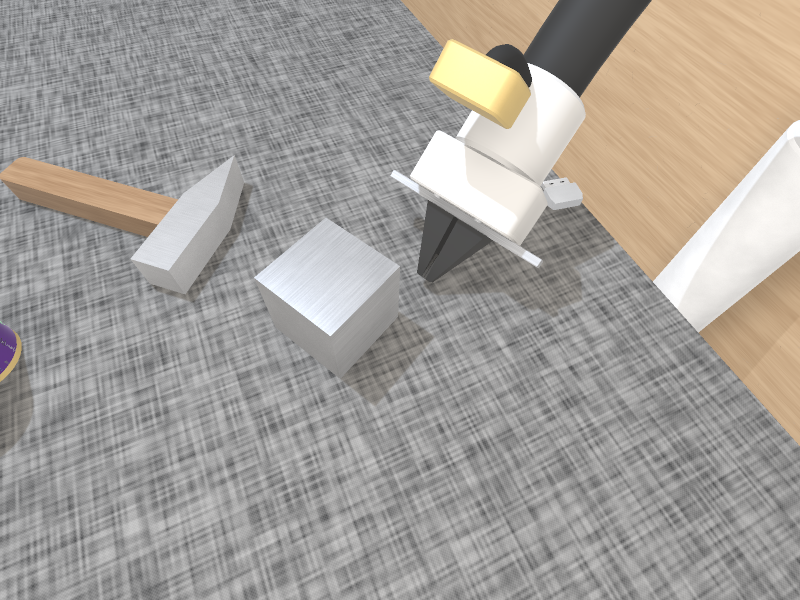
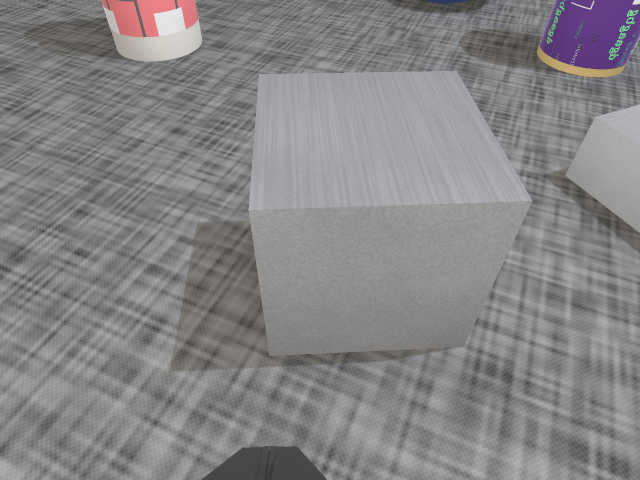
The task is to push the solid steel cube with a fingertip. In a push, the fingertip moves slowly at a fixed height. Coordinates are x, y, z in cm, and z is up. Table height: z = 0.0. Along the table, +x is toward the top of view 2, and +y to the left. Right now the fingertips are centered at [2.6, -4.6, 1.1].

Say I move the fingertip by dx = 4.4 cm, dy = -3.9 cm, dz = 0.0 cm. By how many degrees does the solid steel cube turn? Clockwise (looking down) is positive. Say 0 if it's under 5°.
-13
